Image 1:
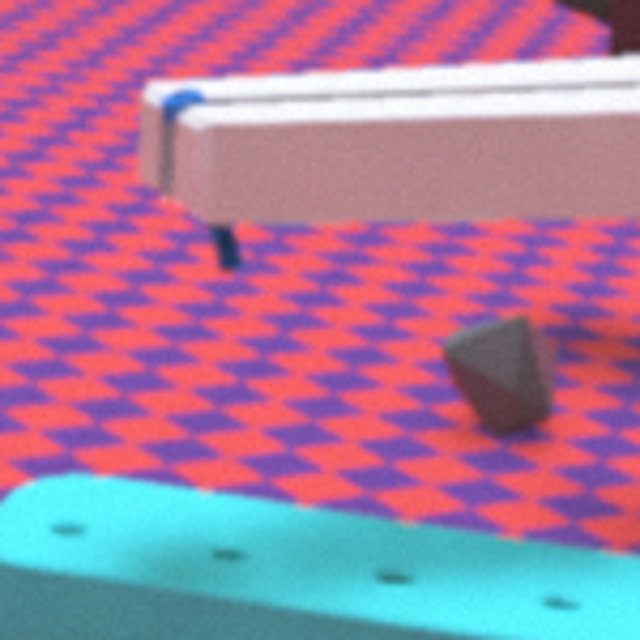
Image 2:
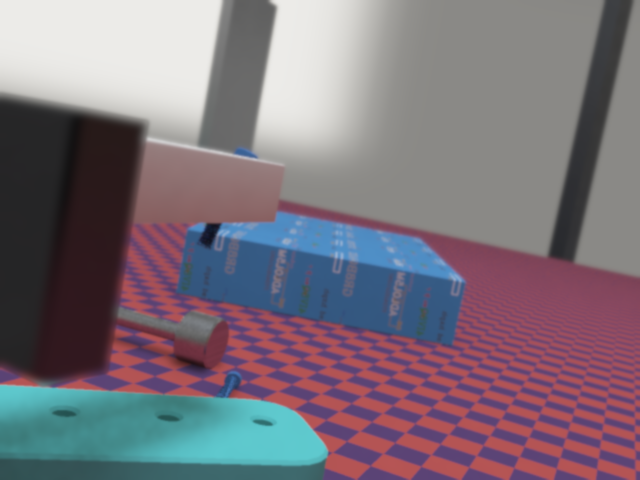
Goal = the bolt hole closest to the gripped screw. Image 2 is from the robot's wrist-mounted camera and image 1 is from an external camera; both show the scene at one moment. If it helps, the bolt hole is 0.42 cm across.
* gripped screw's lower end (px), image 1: (233, 268)
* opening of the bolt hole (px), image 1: (229, 551)
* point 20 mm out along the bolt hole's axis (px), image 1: (240, 377)
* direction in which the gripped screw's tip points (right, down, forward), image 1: [0.25, 0.86, 0.43]
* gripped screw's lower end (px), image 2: (203, 246)
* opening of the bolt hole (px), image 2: (168, 415)
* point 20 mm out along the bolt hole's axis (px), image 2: (186, 312)
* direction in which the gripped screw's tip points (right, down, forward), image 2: [-0.41, 0.90, -0.15]
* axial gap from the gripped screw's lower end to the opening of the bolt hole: 32.2 mm
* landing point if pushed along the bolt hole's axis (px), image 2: (174, 413)
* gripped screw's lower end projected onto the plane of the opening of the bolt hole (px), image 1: (215, 553)

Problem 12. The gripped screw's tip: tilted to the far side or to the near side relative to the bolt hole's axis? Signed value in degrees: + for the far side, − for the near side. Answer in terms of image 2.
-12.4

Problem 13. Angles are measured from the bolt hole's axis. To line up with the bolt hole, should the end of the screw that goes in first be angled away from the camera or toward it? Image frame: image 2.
away

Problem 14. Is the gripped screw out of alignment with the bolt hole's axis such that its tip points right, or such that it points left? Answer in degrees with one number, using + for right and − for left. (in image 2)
-15.6

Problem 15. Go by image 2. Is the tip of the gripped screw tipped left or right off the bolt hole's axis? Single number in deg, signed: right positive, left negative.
-15.6

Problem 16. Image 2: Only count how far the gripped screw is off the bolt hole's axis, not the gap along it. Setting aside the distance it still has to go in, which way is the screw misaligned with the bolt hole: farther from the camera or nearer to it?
Farther

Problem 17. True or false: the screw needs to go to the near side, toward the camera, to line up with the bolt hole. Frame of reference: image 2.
True

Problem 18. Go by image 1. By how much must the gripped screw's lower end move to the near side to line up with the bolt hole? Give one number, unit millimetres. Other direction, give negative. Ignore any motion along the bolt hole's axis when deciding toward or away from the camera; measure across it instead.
-0.9

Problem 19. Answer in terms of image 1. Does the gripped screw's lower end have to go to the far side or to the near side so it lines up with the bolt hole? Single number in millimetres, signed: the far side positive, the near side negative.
0.9
